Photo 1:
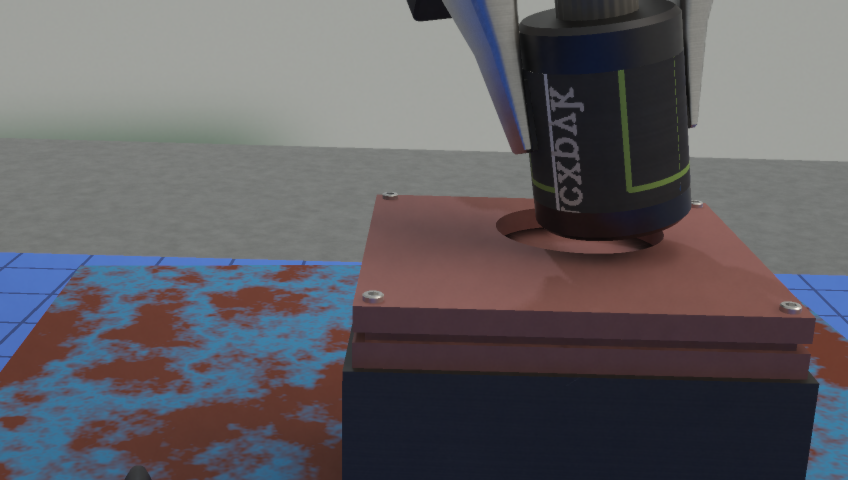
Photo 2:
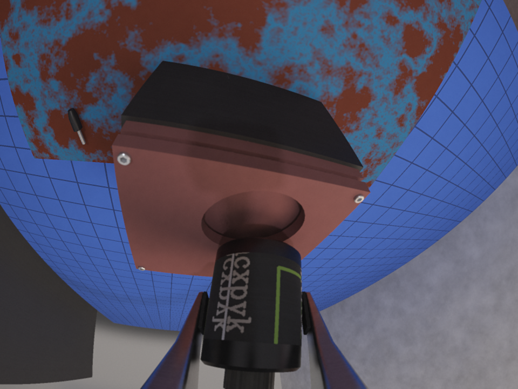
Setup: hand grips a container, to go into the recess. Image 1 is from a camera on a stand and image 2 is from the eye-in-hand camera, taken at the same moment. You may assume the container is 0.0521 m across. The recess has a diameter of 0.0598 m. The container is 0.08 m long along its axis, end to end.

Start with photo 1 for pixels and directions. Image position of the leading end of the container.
[612, 215]
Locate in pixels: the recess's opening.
[579, 228]
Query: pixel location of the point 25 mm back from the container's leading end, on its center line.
[607, 144]
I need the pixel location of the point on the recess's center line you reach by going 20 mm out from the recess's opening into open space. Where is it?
[582, 174]
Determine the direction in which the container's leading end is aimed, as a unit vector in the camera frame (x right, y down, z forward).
[0.13, 0.93, 0.35]
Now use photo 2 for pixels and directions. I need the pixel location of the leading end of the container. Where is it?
[258, 255]
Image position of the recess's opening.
[253, 225]
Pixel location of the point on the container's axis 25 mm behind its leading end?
[256, 294]
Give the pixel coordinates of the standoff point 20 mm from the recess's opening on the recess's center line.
[257, 257]
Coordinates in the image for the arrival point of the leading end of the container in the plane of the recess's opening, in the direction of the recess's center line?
[257, 241]
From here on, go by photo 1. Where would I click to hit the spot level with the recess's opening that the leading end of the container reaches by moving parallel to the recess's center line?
[610, 243]
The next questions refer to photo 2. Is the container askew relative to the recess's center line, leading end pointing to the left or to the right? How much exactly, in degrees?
Right, 9.8 degrees
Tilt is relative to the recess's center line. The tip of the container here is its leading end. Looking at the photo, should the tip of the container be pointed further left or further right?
It should be pointed further left.
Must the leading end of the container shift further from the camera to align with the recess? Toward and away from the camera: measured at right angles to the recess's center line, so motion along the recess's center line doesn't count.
No
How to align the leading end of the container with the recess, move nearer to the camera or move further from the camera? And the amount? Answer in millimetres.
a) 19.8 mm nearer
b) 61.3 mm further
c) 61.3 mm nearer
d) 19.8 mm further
a
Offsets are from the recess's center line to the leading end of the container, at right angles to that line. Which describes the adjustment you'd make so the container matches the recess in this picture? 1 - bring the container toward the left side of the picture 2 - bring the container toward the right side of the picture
1
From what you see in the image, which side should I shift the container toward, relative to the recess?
The left
